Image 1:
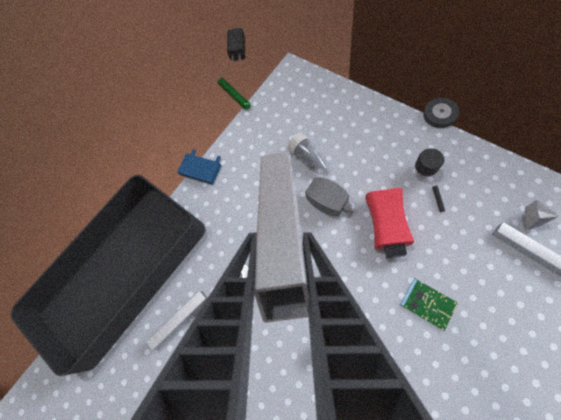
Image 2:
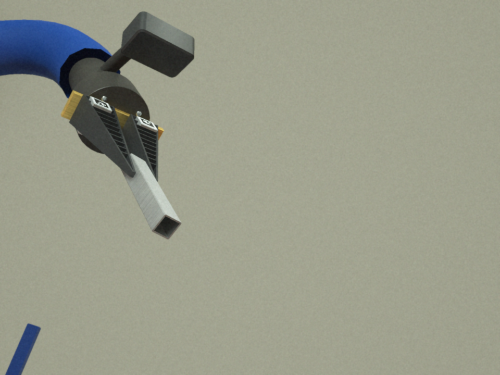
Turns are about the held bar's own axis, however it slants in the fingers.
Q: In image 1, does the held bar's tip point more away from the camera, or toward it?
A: away

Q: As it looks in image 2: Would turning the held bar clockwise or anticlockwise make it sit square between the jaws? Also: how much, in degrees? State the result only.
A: anticlockwise, 9°

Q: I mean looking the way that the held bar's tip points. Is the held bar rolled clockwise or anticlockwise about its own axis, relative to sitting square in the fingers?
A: anticlockwise

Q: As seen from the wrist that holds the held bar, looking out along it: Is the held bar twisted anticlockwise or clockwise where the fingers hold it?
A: anticlockwise
